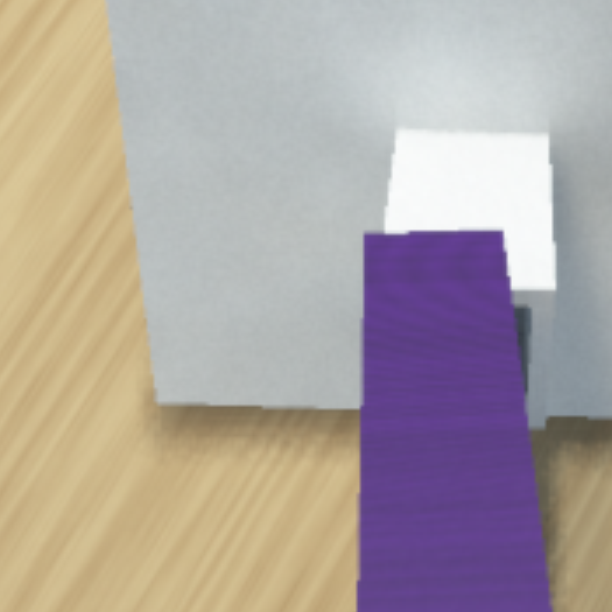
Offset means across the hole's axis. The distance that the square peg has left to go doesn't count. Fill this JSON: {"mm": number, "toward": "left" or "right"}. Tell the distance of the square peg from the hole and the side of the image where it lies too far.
{"mm": 3.6, "toward": "left"}

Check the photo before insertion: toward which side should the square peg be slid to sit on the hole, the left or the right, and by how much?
The right, 3.6 mm

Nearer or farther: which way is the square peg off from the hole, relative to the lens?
Nearer

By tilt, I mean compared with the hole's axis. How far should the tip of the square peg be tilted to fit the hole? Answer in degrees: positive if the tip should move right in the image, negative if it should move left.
+4°

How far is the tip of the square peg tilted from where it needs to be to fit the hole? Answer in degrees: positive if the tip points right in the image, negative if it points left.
-4°
